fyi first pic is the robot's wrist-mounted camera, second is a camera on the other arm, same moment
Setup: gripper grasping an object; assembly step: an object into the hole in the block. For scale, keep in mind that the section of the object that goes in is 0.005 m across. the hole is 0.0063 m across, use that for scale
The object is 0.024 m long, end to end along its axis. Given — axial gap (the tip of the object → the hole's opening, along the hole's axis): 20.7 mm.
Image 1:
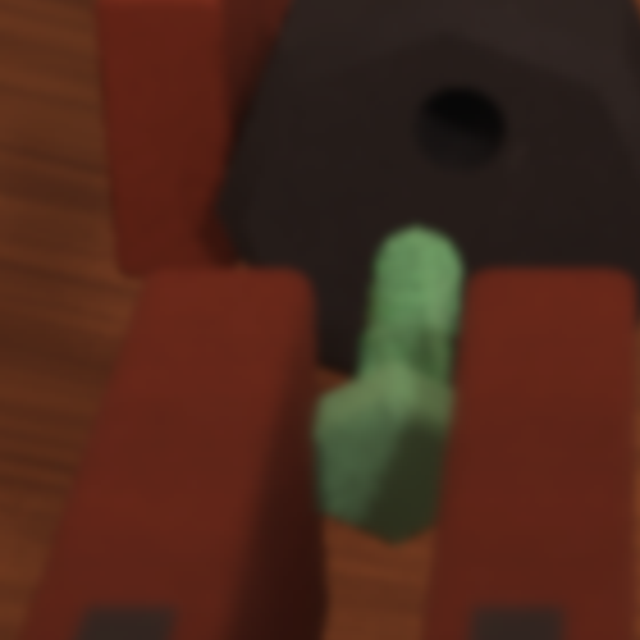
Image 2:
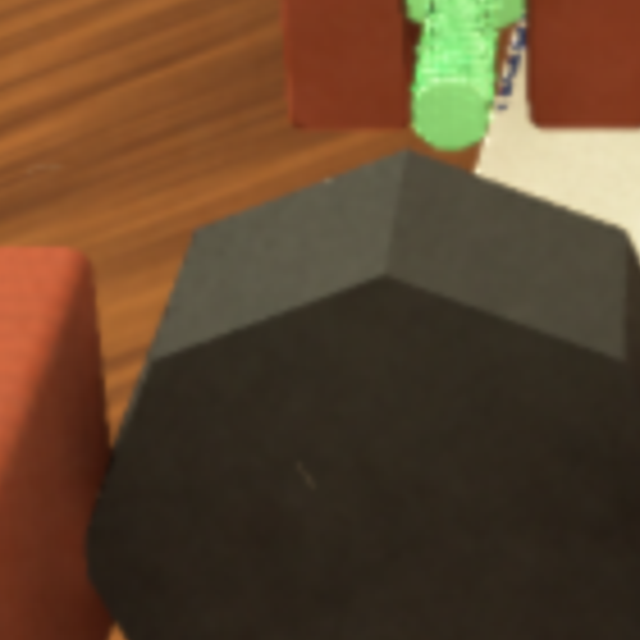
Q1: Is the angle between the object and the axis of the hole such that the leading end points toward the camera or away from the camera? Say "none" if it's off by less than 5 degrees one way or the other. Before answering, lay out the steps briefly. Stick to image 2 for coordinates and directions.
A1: Leading end at (451, 115)
10 mm back along its center line: (458, 47)
If it were straight, that would be at (461, 50)
The difference has a component of 2.1 px toward the camera
At about 14.28 px/mm, that's 2.1 / 14.28 = 0.1 mm
Its rear end leans asin(0.1 / 10) = 1° that way, so its leading end points away from the camera
Answer: none
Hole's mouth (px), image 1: (459, 129)
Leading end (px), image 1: (418, 267)
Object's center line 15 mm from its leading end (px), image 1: (402, 390)
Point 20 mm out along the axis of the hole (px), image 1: (438, 269)
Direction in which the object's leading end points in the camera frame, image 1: [-0.02, -0.40, 0.92]
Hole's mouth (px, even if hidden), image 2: (404, 285)
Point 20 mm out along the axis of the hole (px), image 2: (432, 128)
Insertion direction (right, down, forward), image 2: [0.00, 0.44, -0.90]
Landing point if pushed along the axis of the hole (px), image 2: (425, 276)
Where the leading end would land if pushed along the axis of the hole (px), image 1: (442, 121)
